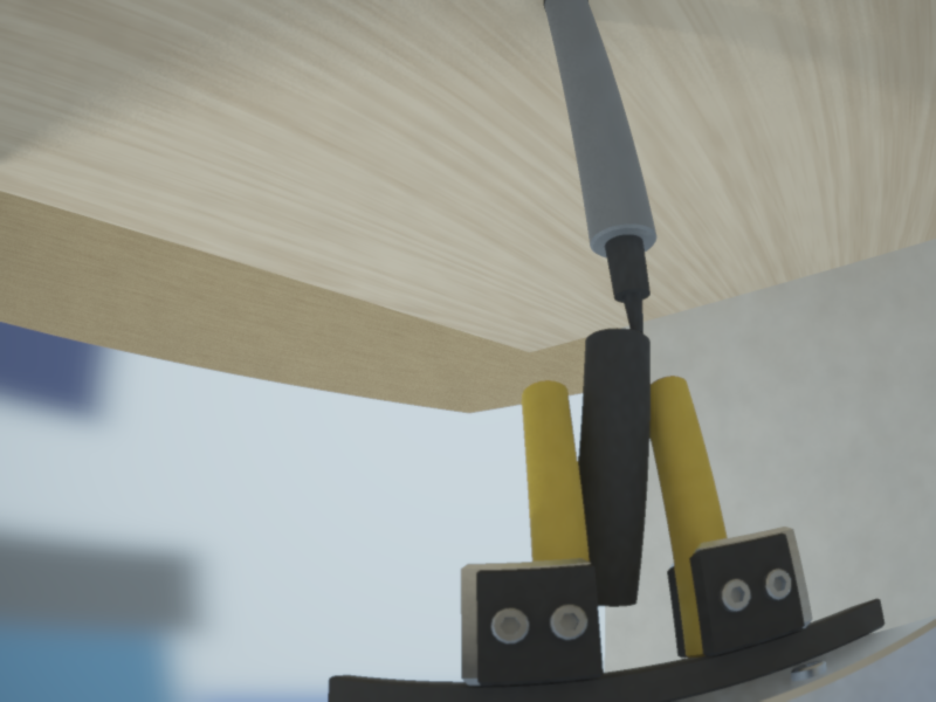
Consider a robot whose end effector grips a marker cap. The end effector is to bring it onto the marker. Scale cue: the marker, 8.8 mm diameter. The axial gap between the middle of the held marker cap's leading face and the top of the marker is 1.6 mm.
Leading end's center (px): (617, 341)
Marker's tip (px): (637, 333)
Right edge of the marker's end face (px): (643, 332)
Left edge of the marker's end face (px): (631, 334)
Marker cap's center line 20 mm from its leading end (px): (614, 440)
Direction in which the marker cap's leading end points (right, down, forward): [0.13, -0.92, 0.37]
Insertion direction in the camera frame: [-0.02, -0.95, 0.30]
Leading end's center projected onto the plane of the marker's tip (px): (616, 333)
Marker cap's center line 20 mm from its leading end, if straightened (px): (626, 441)
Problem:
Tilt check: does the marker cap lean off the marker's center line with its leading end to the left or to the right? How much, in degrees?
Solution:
6 deg right
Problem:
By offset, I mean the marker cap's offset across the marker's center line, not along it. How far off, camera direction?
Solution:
2 mm too close to the camera.
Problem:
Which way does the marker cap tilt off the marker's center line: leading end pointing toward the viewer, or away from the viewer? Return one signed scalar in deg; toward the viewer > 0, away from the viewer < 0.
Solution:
-7
